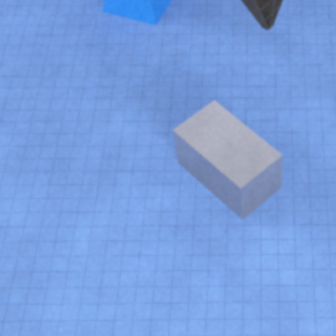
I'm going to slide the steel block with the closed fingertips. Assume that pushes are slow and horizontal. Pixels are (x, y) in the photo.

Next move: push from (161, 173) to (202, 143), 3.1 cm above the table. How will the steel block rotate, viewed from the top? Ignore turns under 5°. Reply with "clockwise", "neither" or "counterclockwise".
clockwise

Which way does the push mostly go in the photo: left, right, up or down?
right
